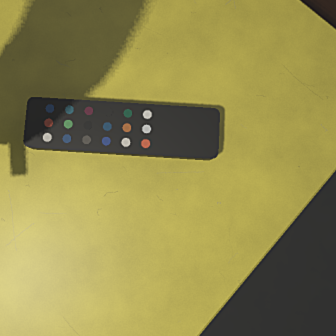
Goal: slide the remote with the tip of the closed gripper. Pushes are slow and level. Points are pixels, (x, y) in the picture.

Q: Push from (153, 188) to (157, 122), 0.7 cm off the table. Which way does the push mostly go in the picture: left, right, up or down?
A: up

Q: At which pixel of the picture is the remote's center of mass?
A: (122, 129)

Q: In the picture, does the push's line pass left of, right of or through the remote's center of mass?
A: Right of it

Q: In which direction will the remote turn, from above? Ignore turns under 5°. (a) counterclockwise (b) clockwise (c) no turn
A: a
